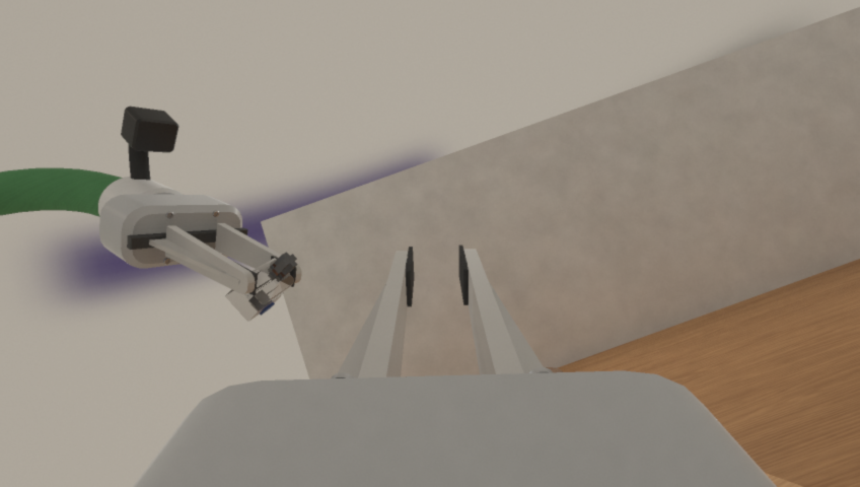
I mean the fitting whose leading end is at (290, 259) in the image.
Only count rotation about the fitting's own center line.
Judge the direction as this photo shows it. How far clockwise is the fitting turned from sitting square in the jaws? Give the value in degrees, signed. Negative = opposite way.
-19

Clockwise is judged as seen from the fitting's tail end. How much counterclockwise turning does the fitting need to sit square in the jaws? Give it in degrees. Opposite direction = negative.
19

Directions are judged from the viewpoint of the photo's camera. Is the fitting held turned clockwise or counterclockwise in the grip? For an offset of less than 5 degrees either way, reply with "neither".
Counterclockwise
